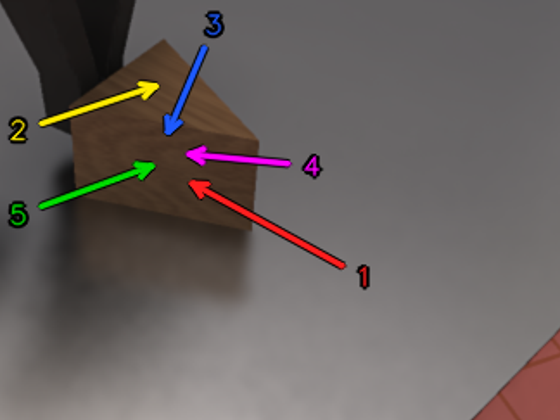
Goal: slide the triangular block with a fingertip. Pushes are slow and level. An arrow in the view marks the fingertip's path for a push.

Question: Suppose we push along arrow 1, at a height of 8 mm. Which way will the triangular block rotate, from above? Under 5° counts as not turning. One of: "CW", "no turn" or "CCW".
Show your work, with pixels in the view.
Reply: The push goes from (342, 265) to (192, 183).
In the view, it goes mostly left.
The center of mass is at (162, 138). Projected to the push's height, it's at (162, 166).
The push's line passes through the center of mass.
Pushing left, through the center of mass, slides it with almost no turn.
Answer: no turn
